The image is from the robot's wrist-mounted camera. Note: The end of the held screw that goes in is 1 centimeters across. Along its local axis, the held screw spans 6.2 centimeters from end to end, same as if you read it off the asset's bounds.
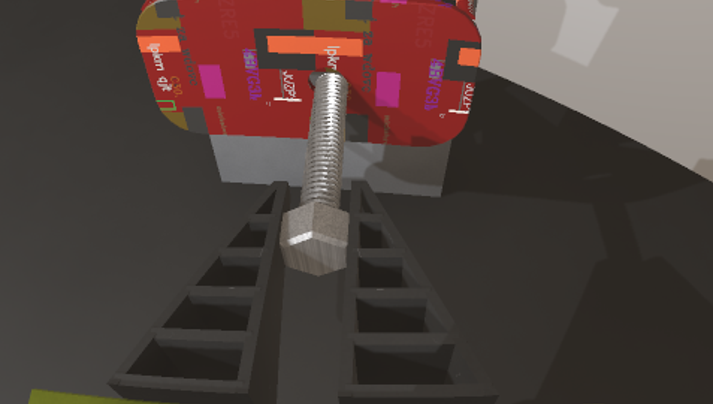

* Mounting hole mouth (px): [326, 82]
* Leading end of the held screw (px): [331, 84]
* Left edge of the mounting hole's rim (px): [308, 78]
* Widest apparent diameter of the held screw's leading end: 32 px
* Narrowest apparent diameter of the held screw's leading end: 24 px
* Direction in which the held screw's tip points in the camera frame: [0.01, -0.82, 0.57]
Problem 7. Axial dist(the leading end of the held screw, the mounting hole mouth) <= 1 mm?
Yes
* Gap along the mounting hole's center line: 0.4 mm
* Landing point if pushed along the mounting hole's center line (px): [331, 83]
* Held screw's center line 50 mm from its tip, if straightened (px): [306, 216]
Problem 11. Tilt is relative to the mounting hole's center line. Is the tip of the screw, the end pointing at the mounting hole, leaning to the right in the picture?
No
